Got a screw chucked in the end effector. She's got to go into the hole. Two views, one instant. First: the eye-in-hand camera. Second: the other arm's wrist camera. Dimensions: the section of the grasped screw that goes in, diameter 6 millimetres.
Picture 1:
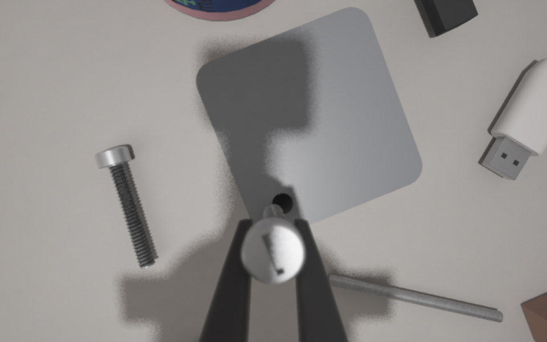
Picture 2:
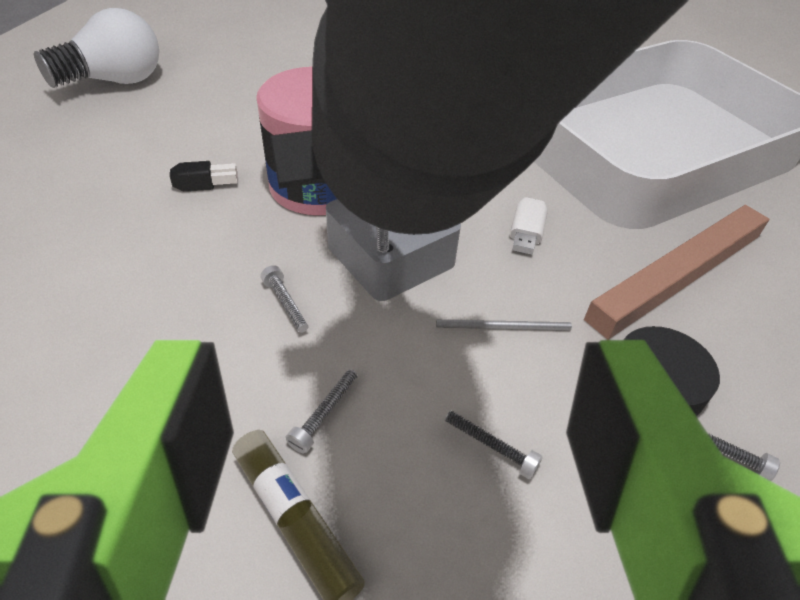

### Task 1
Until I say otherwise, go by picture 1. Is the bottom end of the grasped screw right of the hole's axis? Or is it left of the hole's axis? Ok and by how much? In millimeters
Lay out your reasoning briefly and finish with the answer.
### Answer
Tip at (273, 213), hole at (282, 203)
Gap along the axis ≈ 2.0 mm
Pushed straight in, it lands at (273, 212)
Its miss has a component of 9.4 px left
Scale that way ≈ 3.3 px/mm
Offset = 9.4 / 3.3 = 2.8 mm
Answer: 2.8 mm left
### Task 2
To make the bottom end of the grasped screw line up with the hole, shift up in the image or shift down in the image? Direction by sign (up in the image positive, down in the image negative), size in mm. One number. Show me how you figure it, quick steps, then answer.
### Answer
Tip at (273, 213), hole at (282, 203)
Gap along the axis ≈ 2.0 mm
Pushed straight in, it lands at (273, 212)
Its miss has a component of 8.6 px down in the image
Scale that way ≈ 3.27 px/mm
Offset = 8.6 / 3.27 = 2.6 mm
Answer: 2.6
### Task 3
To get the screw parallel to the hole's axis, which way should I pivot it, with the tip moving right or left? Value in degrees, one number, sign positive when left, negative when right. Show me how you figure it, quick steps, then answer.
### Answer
Tip at (273, 213)
30 mm back along its center line: (273, 236)
If it were straight, that would be at (278, 238)
The difference has a component of 5.0 px left
At about 4.64 px/mm, that's 5.0 / 4.64 = 1.1 mm
Its tail end leans asin(1.1 / 30) = 2° that way, so its tip points right
Answer: 2
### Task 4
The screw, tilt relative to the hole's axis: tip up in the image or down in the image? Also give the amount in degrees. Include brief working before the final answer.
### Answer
Tip at (273, 213)
30 mm back along its center line: (273, 236)
If it were straight, that would be at (278, 238)
The difference has a component of 1.5 px up in the image
At about 4.59 px/mm, that's 1.5 / 4.59 = 0.3 mm
Its tail end leans asin(0.3 / 30) = 1° that way, so its tip points down in the image
Answer: 1 deg down
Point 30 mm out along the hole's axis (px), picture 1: (290, 224)
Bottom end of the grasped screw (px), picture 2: (382, 249)
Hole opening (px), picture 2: (387, 247)
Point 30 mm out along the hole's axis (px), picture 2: (388, 200)
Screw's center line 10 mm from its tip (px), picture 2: (382, 234)
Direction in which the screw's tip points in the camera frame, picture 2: [-0.01, 0.68, 0.74]
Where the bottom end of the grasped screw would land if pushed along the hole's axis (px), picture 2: (382, 252)
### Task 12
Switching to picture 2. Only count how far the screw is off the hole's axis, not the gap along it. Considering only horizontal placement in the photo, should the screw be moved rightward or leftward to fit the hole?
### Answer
It should be moved rightward.
